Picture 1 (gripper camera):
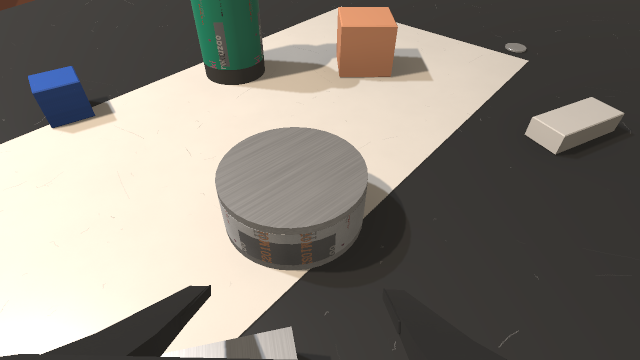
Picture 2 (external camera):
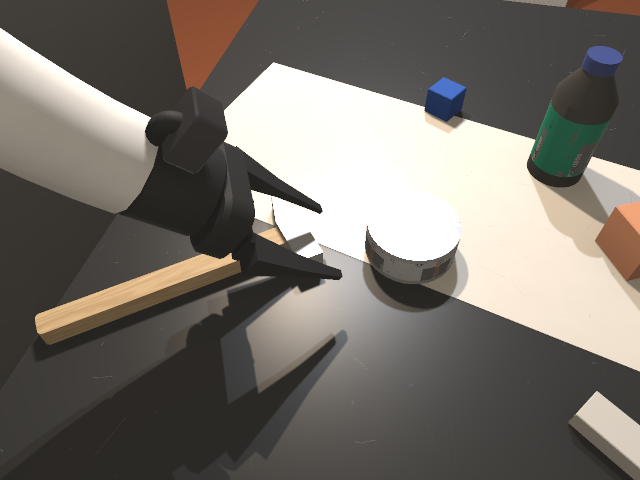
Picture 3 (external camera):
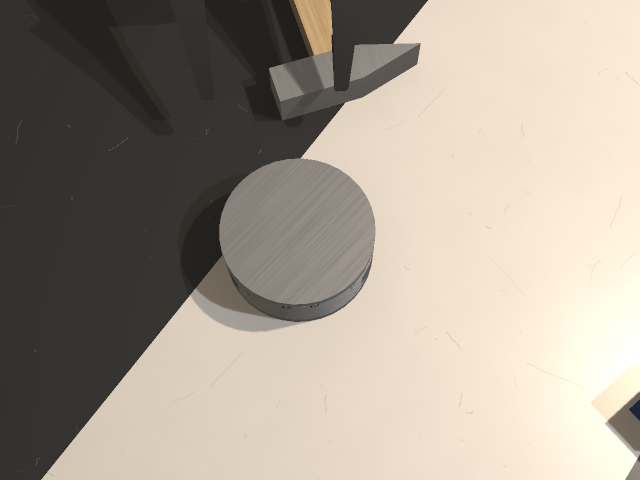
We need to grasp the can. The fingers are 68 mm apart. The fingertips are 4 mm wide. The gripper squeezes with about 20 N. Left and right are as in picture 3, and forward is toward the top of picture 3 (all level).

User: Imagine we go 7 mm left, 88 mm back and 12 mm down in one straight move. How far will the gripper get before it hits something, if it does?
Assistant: About 45 mm
